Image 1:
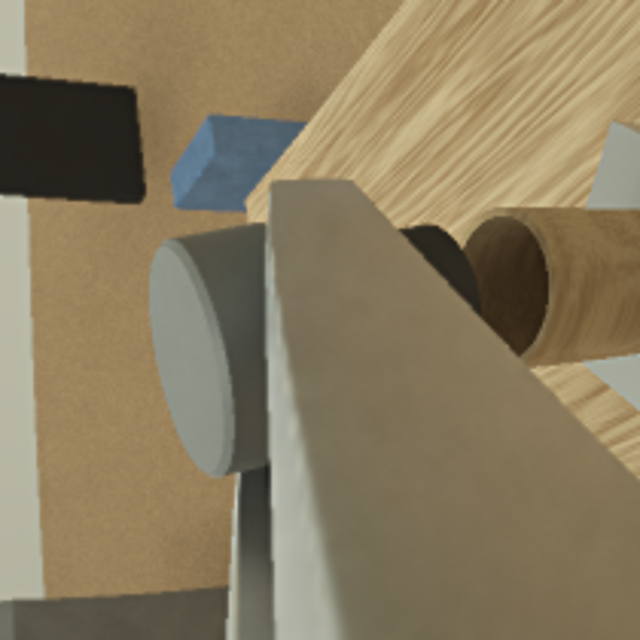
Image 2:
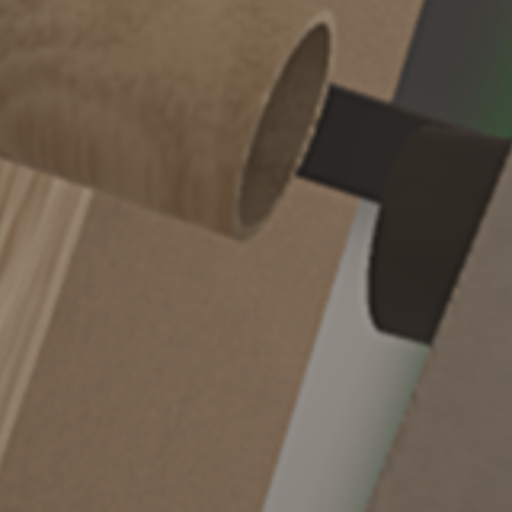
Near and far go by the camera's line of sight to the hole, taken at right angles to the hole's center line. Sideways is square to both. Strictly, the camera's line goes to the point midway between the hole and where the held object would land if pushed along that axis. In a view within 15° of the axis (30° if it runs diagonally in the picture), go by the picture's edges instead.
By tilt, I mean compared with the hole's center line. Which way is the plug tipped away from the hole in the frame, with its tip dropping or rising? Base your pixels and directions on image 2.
dropping
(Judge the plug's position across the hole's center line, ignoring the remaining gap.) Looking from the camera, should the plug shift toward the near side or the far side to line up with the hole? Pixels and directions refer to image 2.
Far side
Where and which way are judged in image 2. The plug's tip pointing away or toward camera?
away
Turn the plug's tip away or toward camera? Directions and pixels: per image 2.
toward
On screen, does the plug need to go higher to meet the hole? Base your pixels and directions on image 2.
Yes
